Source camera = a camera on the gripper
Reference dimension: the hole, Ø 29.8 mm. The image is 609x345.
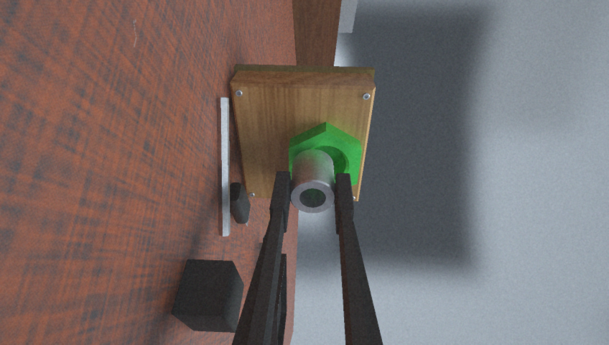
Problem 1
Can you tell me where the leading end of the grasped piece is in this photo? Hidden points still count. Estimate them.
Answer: [312, 165]
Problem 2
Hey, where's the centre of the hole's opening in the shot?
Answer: [324, 166]
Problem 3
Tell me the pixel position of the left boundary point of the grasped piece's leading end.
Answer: [292, 166]
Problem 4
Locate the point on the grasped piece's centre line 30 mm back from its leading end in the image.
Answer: [312, 197]
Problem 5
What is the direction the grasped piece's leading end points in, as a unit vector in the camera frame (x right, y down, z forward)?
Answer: [0.02, -0.63, 0.78]
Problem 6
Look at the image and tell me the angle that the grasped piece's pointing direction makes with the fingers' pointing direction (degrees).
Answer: 3°
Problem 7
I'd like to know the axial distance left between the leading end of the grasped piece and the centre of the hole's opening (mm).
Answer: 1.4 mm
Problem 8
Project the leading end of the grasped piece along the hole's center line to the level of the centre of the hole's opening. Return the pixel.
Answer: [312, 164]
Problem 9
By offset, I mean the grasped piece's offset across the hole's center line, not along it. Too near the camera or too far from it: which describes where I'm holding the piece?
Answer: Too near the camera.
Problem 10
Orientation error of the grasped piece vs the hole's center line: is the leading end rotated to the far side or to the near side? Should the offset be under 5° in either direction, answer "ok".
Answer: ok
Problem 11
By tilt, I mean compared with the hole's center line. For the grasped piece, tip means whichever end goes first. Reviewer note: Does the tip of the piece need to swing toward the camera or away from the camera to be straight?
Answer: The tip needs to swing 2° away from the camera.
